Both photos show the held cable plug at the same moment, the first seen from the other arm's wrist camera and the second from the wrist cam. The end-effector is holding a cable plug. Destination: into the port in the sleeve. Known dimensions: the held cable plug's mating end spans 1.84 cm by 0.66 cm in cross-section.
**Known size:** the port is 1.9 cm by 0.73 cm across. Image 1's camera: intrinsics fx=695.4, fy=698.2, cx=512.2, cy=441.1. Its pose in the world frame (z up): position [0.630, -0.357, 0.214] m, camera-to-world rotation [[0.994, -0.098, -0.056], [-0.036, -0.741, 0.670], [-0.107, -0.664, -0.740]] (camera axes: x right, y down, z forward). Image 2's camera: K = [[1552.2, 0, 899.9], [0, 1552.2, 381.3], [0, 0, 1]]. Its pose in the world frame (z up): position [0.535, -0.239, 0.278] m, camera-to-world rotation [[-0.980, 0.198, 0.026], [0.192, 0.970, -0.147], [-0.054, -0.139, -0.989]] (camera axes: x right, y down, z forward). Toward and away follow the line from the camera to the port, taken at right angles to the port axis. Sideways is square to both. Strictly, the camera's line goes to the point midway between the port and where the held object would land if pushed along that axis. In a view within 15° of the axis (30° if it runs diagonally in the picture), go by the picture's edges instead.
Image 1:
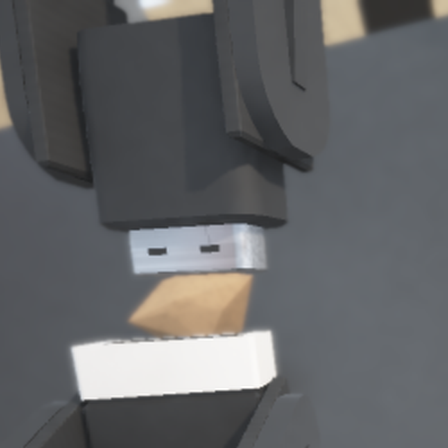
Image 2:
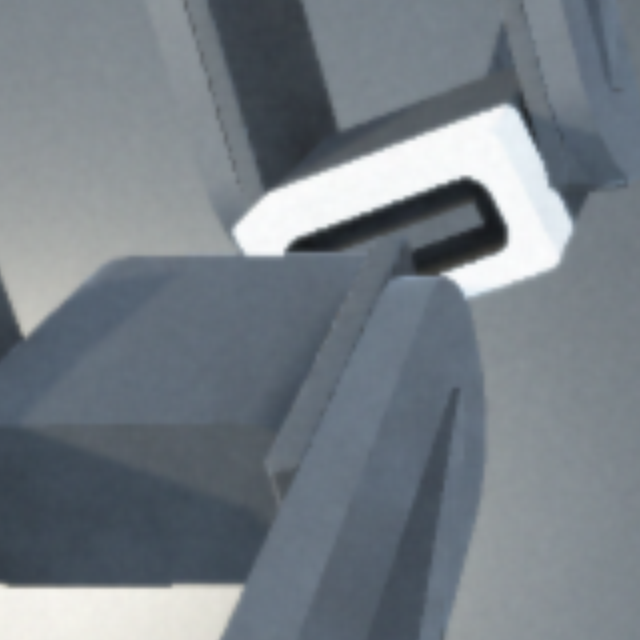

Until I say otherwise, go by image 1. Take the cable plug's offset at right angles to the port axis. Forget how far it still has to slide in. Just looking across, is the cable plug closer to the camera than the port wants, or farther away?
closer

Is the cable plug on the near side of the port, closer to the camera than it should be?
Yes

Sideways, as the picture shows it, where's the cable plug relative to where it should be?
Too far right

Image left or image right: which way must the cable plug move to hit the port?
Image left

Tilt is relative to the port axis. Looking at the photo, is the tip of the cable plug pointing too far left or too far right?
It's pointing too far left.

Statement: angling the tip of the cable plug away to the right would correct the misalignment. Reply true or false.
true

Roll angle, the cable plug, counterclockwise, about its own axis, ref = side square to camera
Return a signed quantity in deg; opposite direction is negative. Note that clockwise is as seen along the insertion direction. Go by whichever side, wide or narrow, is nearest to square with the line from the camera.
-35

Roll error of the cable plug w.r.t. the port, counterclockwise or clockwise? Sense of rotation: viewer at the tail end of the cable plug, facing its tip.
Clockwise
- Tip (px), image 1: (201, 273)
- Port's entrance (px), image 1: (177, 338)
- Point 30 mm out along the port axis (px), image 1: (142, 115)
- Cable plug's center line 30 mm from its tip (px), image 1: (175, 40)
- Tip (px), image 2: (295, 290)
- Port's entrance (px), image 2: (397, 245)
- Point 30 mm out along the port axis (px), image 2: (272, 419)
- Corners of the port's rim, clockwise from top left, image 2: (273, 244), (479, 169), (520, 246), (318, 319)
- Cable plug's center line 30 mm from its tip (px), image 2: (127, 505)
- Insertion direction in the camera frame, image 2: [-0.01, -0.46, 0.89]
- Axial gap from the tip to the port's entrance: 9 mm
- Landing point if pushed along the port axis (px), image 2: (330, 247)
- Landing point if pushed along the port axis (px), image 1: (210, 337)
